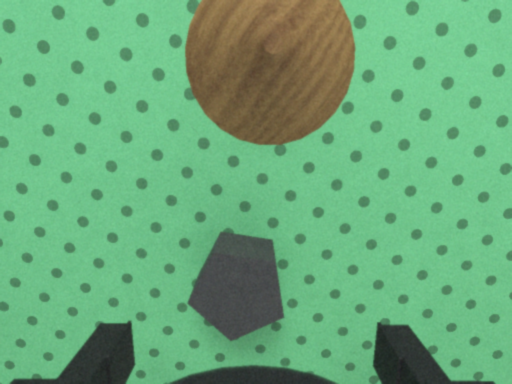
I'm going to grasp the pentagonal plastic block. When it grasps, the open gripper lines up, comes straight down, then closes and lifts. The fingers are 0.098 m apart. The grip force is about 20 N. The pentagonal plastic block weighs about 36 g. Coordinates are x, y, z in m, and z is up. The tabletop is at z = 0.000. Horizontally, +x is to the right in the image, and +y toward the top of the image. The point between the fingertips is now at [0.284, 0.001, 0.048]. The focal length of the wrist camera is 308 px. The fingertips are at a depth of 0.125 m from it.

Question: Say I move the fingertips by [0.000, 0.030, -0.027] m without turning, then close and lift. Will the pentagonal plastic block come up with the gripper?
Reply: Yes
